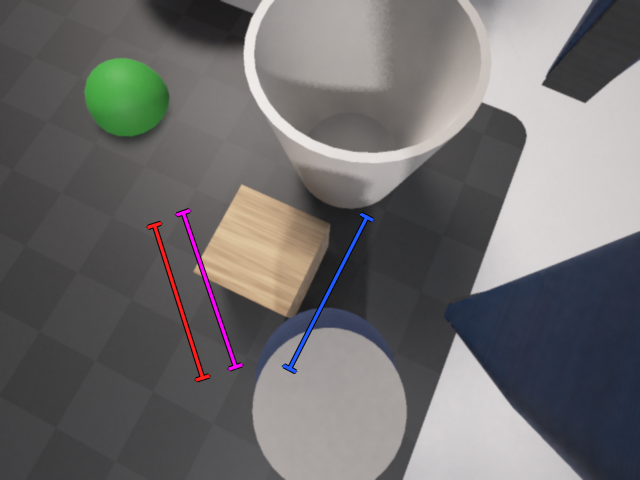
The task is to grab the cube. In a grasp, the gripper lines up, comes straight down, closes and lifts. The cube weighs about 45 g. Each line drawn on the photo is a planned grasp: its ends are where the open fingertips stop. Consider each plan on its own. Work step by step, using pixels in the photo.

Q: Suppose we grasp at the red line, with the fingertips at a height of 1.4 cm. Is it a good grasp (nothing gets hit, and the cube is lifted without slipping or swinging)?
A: Open fingertips: (154, 225) and (202, 377)
Way in: clear.
Between the pads: nothing. They close 1.1 cm to the side of it.
Answer: No

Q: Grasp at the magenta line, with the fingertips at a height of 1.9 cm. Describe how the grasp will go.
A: Open fingertips: (183, 212) and (235, 366)
Way in: clear.
The fingers overlap it by 2.4 cm from their tips.
They meet a corner or a slope.
That's too steep for friction to hold.
Answer: It slips out as the fingers close.
